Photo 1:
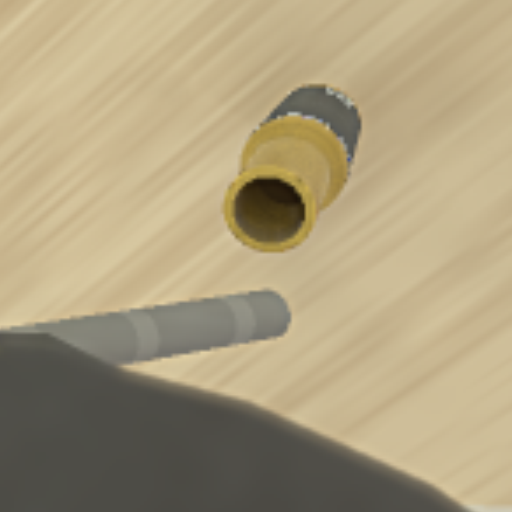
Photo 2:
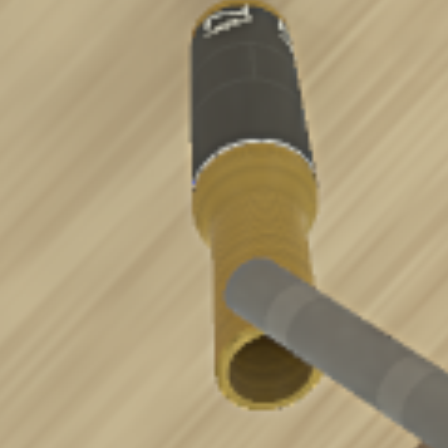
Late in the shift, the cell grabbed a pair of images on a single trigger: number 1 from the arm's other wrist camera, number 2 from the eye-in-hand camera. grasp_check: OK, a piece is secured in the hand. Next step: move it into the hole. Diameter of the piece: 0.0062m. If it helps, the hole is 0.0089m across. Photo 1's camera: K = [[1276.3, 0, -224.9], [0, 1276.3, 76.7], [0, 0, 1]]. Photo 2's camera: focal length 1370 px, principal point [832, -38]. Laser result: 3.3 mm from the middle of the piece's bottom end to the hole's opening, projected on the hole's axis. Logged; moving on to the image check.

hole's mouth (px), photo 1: [268, 210]
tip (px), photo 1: [269, 313]
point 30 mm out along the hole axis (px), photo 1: [241, 258]
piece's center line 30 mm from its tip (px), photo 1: [108, 340]
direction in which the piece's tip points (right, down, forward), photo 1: [0.83, 0.00, 0.55]
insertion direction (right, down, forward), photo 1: [0.44, -0.08, 0.89]
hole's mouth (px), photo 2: [271, 368]
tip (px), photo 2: [251, 284]
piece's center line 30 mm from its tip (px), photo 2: [438, 408]
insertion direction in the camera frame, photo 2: [-0.40, -0.31, 0.86]
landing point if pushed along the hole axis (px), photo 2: [250, 268]
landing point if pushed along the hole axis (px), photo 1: [272, 307]

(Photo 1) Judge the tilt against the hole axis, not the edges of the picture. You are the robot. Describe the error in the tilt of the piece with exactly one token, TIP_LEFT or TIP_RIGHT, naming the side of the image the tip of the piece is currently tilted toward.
TIP_RIGHT

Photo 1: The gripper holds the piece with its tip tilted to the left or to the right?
The tip is tilted to the right.

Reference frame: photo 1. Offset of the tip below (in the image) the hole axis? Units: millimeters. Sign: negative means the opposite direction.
12.8

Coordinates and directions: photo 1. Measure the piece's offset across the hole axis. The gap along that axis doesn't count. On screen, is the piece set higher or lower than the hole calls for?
lower

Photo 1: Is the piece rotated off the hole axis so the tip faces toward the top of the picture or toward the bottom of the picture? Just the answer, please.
down

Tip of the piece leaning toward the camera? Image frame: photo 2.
Yes

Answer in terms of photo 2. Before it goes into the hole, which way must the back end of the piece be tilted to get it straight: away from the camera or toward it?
The back end must be tilted 2° toward the camera.
